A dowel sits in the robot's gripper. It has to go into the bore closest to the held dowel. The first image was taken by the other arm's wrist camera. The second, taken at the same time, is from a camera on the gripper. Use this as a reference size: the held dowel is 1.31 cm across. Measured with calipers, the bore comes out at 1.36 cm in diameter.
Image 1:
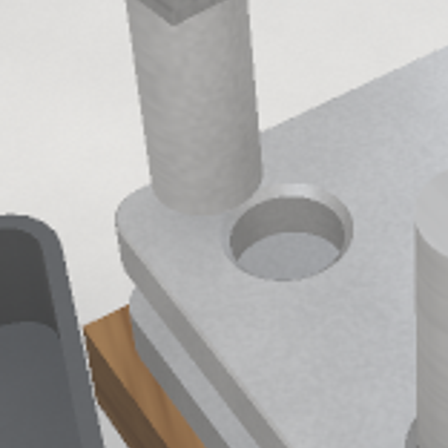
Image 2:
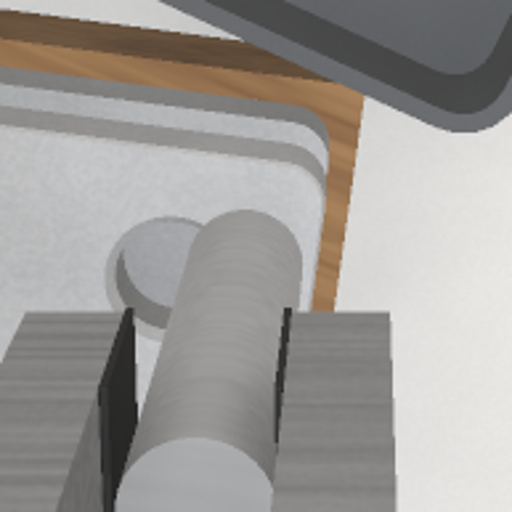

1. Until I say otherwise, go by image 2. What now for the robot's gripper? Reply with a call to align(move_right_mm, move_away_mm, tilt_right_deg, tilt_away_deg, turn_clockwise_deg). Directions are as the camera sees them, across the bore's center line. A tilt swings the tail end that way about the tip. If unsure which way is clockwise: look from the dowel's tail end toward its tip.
align(-7.8, 6.4, 0, 0, 0)

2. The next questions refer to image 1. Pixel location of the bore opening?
(286, 230)

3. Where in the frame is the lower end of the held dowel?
(207, 175)

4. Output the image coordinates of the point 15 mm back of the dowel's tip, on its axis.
(196, 79)

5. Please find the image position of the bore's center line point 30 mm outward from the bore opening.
(271, 35)

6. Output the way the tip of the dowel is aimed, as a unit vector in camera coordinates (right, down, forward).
[0.01, 0.79, 0.61]

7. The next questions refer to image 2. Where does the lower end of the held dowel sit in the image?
(245, 264)

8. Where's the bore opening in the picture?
(171, 280)

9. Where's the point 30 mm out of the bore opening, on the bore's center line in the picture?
(132, 405)

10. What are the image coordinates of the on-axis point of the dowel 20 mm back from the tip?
(229, 343)

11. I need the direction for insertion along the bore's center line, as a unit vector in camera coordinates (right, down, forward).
[0.00, -0.18, 0.98]

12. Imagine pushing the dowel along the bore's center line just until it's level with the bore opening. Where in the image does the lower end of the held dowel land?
(249, 246)

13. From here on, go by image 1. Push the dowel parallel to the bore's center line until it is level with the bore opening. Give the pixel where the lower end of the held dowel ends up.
(210, 207)

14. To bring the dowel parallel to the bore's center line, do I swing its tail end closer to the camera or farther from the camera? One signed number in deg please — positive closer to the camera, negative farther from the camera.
0
